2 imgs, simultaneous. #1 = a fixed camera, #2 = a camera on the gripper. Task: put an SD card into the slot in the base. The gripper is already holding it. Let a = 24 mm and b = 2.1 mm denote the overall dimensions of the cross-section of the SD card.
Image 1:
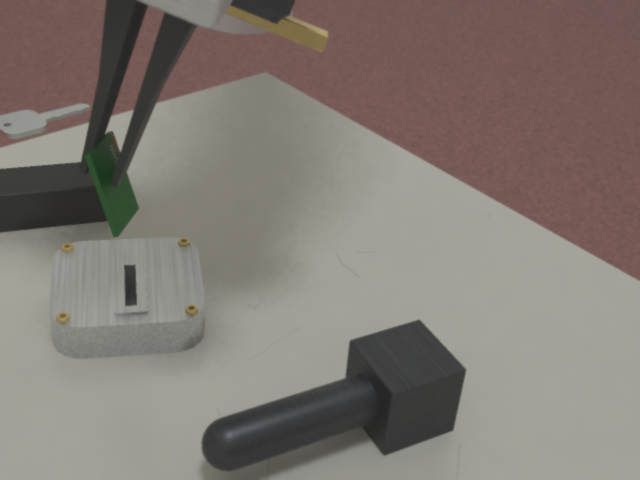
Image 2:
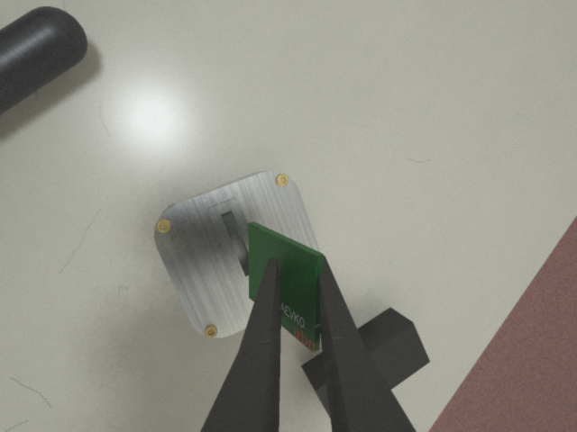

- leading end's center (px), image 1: (126, 222)
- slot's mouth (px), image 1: (130, 284)
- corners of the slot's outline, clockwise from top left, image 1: (124, 265), (135, 264), (137, 305), (125, 306)
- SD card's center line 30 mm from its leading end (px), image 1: (100, 147)
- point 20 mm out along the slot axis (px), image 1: (128, 242)
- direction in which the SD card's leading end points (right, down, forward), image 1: [0.22, 0.88, 0.41]
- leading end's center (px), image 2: (251, 260)
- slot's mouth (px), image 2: (238, 244)
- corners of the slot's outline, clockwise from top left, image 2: (220, 214), (231, 210), (256, 271), (245, 276)
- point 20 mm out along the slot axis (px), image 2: (247, 256)
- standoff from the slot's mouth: 29.5 mm
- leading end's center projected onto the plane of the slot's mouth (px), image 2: (237, 241)
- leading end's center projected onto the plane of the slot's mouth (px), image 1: (130, 286)
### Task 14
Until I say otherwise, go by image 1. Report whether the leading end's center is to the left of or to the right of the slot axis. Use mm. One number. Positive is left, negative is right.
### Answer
0.1
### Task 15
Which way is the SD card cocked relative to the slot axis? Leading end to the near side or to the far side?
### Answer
near side
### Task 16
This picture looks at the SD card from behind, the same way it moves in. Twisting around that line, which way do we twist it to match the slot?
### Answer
Counterclockwise.
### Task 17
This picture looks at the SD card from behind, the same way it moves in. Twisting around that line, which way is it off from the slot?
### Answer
Clockwise.
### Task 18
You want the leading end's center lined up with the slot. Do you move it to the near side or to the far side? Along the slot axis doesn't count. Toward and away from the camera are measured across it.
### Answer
far side
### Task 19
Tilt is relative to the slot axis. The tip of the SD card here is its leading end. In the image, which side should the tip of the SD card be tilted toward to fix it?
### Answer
Left
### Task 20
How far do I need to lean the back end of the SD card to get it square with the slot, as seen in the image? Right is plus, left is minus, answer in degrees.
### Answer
14.6°
